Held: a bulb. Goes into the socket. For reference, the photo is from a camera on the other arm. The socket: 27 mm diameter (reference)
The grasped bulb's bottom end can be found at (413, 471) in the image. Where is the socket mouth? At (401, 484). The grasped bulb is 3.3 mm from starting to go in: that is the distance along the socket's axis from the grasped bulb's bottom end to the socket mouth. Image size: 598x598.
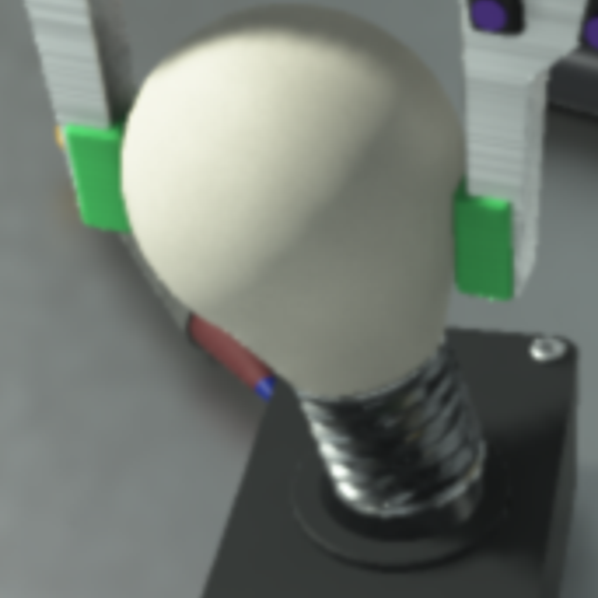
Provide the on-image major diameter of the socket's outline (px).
164 px

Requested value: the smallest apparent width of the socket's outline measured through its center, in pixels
112 px

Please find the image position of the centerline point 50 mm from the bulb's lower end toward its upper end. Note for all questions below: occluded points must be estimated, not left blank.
(314, 214)

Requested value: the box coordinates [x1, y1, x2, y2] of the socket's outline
[319, 429, 483, 542]

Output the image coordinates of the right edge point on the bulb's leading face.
(482, 452)

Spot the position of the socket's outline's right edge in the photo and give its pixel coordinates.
(482, 479)

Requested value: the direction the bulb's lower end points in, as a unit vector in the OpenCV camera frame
[0.19, 0.75, 0.63]

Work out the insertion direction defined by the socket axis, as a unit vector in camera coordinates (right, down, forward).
[-0.07, 0.71, 0.70]

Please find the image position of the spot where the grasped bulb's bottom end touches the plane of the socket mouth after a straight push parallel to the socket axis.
(414, 485)

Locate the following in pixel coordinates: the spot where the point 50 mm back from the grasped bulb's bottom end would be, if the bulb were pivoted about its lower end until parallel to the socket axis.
(397, 224)

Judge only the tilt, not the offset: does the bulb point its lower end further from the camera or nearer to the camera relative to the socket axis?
Nearer

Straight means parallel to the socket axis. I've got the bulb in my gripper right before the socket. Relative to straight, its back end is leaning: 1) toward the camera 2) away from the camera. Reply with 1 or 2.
2

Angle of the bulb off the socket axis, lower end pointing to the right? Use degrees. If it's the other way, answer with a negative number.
+14.0
